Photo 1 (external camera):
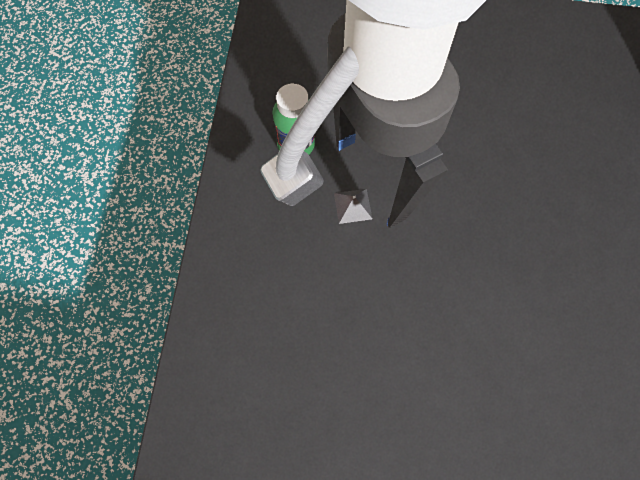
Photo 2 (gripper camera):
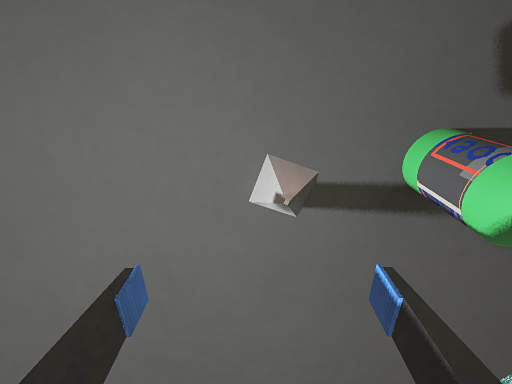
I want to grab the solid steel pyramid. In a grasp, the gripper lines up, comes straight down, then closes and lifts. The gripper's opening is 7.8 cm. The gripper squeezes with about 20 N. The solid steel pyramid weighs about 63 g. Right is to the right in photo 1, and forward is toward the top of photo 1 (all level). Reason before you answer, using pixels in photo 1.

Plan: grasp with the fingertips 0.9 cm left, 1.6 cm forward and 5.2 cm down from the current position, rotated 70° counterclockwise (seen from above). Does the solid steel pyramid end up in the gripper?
Open fingertips: [313, 198] and [396, 186]
Their height above the table: 2.4 cm
Way in: clear.
Between the pads: nothing. They close 0.3 cm short of it.
Answer: No
